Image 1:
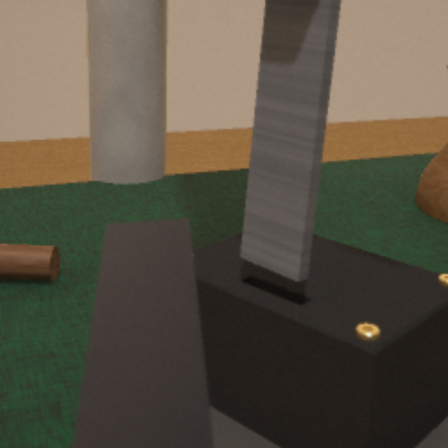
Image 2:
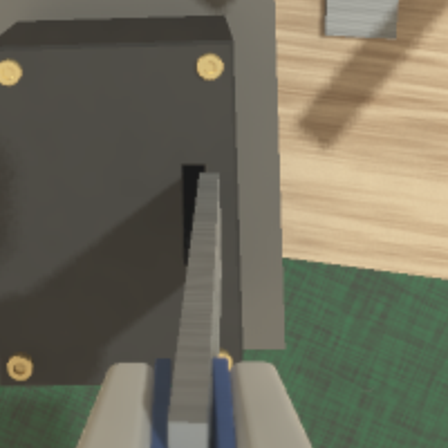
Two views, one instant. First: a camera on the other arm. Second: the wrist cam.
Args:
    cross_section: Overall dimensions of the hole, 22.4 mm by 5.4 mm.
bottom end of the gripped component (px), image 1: (272, 267)
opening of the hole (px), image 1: (275, 289)
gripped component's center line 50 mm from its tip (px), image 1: (292, 89)
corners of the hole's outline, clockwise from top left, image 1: (239, 280), (252, 275), (312, 298), (300, 304)
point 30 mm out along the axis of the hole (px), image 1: (279, 188)
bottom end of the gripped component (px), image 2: (210, 221)
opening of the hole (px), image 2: (195, 214)
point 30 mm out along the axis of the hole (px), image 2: (197, 273)
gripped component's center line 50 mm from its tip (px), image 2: (202, 328)
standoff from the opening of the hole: 7.9 mm
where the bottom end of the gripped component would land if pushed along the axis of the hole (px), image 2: (209, 207)
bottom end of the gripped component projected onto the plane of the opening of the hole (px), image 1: (271, 294)
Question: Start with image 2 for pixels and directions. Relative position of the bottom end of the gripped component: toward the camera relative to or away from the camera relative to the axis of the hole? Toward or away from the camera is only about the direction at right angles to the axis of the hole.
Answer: toward
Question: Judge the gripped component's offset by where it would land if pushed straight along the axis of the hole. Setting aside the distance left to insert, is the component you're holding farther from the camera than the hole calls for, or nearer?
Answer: Nearer
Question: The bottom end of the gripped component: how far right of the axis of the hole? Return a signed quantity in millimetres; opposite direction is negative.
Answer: 3.2
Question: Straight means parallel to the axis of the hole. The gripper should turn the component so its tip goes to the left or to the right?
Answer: So the tip goes to the left.
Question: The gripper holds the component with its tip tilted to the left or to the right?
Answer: The tip is tilted to the right.
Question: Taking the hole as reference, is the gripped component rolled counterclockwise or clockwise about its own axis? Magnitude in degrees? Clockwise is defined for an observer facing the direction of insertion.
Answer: clockwise, 1°
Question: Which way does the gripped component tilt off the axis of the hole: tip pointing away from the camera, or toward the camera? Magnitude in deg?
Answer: away, 2°
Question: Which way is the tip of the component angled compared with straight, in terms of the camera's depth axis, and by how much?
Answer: Away from the camera, 2°
